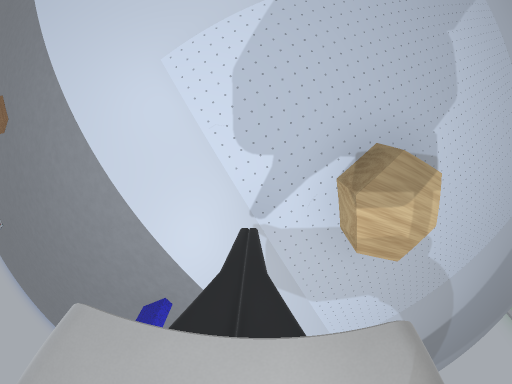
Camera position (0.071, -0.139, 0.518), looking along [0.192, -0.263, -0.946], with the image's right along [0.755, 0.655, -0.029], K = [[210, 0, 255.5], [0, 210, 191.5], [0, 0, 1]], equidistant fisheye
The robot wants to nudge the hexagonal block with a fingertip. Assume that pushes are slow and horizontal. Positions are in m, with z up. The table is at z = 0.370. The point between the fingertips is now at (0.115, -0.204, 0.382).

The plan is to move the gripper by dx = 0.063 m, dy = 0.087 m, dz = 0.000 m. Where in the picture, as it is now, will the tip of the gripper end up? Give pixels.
(382, 200)

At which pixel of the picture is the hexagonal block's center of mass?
(390, 203)

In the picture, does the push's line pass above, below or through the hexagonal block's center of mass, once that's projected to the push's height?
Through it

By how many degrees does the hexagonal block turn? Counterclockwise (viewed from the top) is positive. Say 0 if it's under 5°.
0
